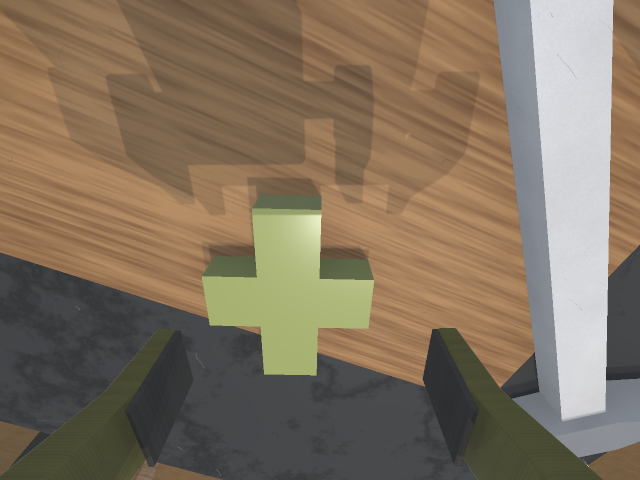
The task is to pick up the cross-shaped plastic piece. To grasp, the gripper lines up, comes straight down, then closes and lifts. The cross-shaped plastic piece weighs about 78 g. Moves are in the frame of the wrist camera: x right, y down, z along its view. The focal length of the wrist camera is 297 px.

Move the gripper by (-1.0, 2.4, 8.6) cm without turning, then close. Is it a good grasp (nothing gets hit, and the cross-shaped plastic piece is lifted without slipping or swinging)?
Yes.

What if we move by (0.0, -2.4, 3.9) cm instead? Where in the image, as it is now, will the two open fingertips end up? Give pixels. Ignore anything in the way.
(229, 263) and (393, 262)

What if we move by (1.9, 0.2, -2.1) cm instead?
(234, 403) and (549, 402)

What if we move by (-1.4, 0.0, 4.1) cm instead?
(198, 318) and (360, 317)

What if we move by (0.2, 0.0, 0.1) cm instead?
(195, 354) and (431, 353)
